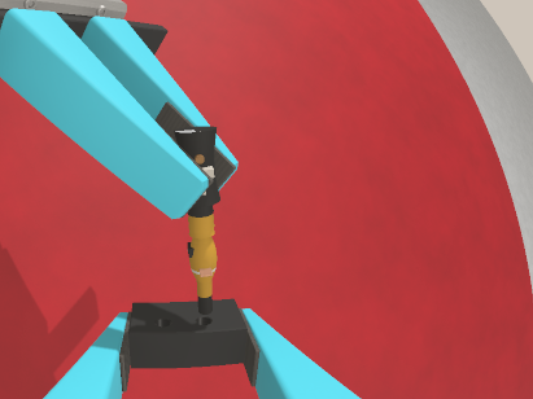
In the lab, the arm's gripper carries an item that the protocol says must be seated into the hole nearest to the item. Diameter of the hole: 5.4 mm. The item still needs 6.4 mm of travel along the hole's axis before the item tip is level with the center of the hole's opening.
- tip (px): [205, 310]
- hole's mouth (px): [204, 320]
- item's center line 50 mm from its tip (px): [197, 164]
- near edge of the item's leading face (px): [205, 315]
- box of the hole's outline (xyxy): [196, 316, 211, 324]
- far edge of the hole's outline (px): [204, 316]
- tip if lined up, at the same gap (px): [204, 305]
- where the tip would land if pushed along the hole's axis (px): [204, 326]

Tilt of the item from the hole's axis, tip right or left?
right

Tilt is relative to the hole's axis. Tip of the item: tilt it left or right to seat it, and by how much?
Left by 3°

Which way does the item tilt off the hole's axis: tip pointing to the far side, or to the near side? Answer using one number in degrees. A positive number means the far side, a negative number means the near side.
6

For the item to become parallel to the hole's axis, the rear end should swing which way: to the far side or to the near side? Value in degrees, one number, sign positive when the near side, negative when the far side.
-6

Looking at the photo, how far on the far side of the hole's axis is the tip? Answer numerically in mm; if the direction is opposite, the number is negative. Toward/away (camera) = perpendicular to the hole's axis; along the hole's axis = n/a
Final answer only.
-3.7
